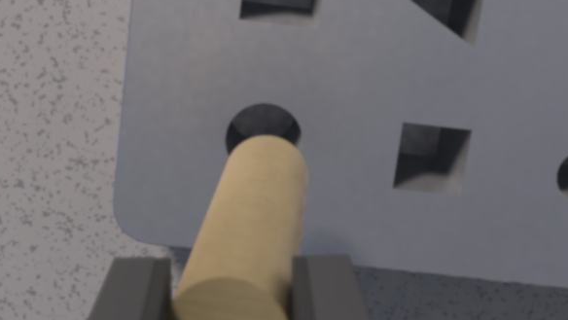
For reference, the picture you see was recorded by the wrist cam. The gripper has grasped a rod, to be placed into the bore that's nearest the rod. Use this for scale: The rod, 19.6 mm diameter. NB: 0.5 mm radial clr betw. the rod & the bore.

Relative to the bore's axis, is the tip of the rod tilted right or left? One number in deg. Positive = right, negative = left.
6
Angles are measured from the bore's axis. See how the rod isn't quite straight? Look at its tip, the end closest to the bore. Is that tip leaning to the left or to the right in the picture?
Right
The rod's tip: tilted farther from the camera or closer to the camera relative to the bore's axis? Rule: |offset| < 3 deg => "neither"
neither
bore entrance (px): (263, 140)
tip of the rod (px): (266, 175)
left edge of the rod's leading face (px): (225, 176)
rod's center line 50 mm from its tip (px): (245, 261)
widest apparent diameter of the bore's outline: 77 px
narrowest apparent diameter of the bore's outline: 74 px
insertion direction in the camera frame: [-0.02, -0.21, 0.98]
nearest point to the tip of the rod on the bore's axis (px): (265, 176)
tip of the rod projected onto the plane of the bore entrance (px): (264, 139)
